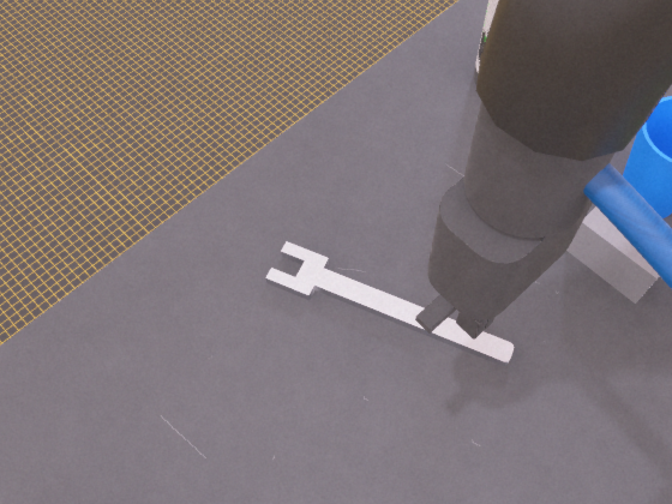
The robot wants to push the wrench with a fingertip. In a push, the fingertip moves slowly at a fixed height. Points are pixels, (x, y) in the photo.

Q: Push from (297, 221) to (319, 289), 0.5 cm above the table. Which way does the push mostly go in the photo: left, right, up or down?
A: down

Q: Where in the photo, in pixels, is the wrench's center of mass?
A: (378, 303)

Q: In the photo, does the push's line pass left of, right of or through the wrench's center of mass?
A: Left of it

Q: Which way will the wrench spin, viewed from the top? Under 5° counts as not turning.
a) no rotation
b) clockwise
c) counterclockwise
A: c
